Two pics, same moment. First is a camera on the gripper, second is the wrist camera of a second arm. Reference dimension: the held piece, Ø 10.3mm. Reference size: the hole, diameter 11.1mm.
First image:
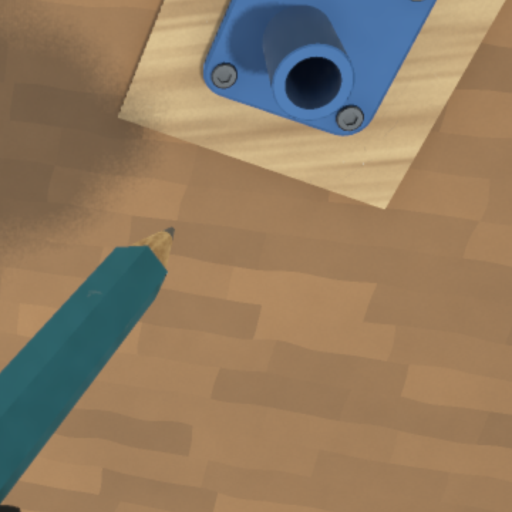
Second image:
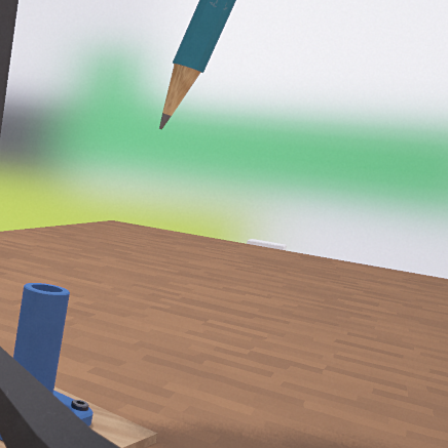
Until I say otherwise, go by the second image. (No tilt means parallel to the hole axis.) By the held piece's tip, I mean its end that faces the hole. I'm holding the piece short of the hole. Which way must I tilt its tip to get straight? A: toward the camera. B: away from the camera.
A
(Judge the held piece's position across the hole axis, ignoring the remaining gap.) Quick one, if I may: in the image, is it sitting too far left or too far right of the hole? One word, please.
right
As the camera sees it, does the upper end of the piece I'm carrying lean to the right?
Yes
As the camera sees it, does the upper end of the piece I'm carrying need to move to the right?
No
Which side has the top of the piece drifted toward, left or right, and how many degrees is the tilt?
Right, 13°
